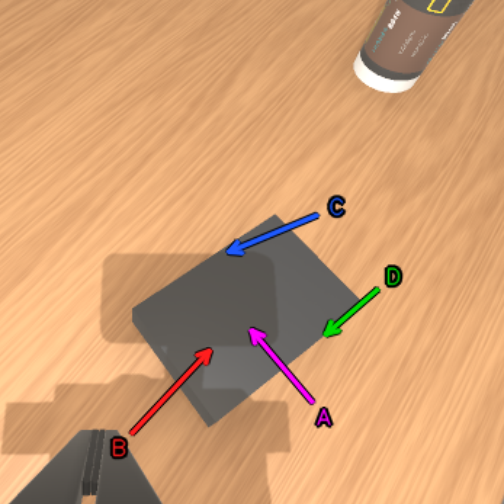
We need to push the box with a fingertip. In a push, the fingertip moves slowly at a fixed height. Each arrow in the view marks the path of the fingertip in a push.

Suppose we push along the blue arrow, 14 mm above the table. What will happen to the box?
It slides, and turns counterclockwise by about 25° (seen from above).
